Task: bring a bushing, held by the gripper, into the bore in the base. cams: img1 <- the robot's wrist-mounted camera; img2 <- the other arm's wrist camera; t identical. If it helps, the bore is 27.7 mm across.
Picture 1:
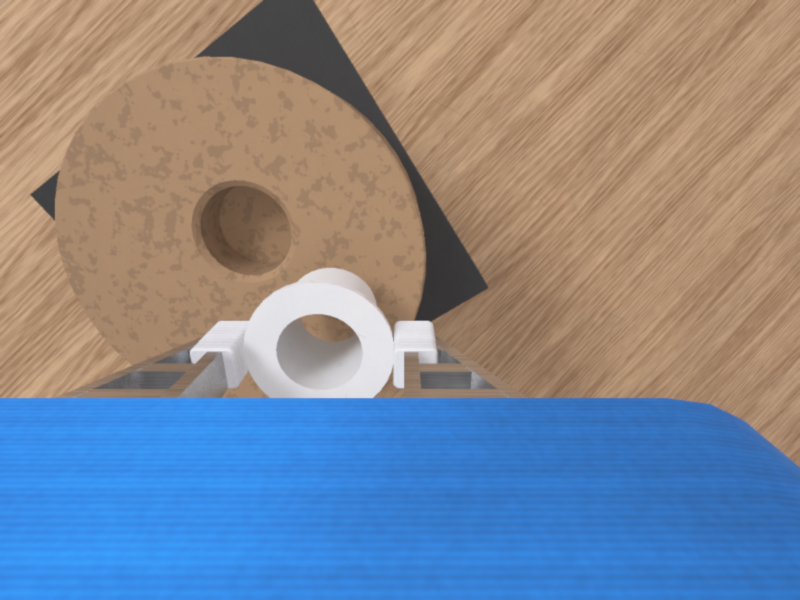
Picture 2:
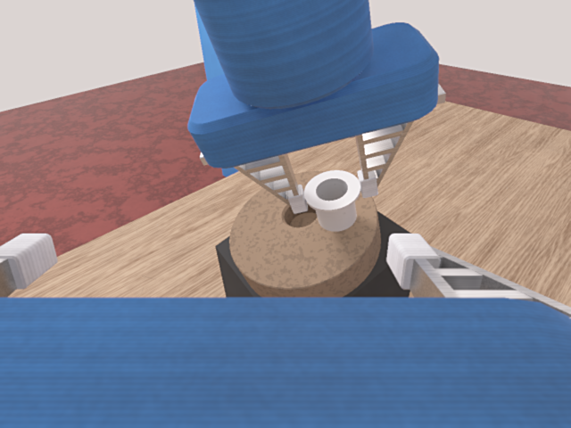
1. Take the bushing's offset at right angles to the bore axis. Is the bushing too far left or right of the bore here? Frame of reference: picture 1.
right

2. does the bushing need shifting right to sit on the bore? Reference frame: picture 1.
no

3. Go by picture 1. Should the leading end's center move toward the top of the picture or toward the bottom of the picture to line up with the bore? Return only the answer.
up

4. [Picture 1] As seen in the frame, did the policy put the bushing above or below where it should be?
Below

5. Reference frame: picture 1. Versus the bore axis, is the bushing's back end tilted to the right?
yes

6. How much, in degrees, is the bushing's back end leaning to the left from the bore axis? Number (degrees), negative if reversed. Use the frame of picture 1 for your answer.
-2.3

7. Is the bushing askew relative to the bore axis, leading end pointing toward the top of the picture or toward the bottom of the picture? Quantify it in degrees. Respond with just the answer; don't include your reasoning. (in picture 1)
0.1° down
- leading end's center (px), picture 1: (332, 310)
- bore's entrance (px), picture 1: (244, 233)
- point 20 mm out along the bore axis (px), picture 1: (216, 250)
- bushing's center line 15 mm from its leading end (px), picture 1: (326, 332)
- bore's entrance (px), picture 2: (300, 212)
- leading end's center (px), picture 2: (337, 216)
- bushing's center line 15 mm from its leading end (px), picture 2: (334, 201)
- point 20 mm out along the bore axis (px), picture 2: (294, 193)
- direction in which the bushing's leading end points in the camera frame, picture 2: [0.24, 0.67, 0.71]
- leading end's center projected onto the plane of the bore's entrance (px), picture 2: (339, 225)
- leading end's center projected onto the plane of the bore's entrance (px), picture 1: (337, 298)

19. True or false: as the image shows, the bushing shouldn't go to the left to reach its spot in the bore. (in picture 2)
False
